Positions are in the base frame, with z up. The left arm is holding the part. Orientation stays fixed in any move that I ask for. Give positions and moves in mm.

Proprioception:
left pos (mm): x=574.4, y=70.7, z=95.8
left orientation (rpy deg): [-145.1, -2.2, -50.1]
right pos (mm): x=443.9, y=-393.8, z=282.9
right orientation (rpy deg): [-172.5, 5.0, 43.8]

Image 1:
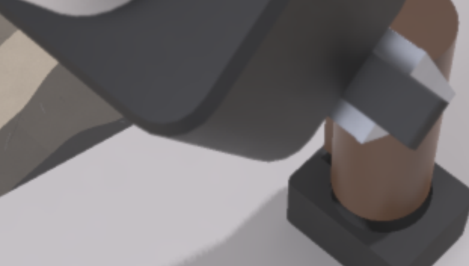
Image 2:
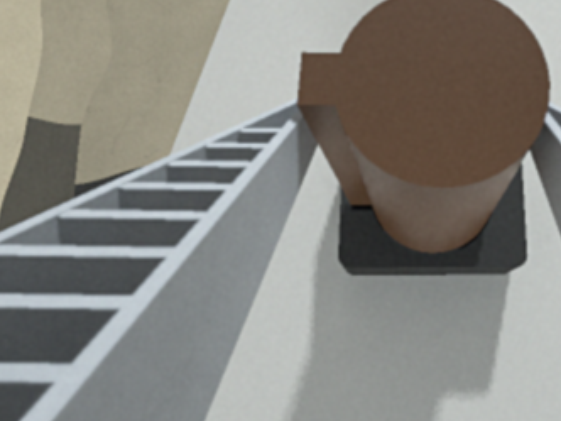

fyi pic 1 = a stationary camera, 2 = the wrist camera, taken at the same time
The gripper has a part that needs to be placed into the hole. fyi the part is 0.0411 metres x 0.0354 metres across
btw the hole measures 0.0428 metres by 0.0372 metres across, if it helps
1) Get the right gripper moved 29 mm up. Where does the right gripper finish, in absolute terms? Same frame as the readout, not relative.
x=443.9, y=-393.8, z=311.9
